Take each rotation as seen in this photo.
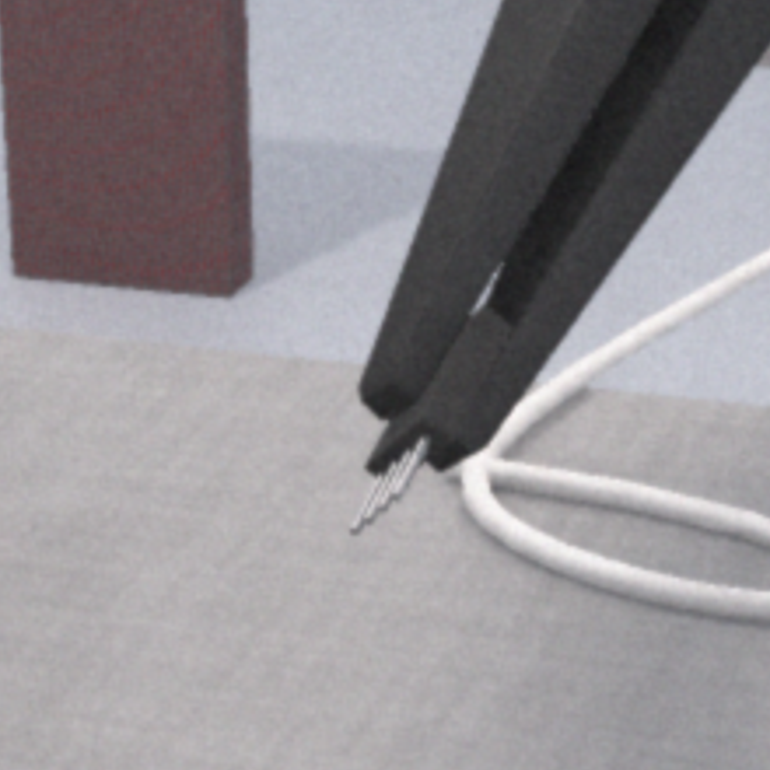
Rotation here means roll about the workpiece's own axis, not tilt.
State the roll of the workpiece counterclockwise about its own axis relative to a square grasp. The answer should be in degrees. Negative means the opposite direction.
8
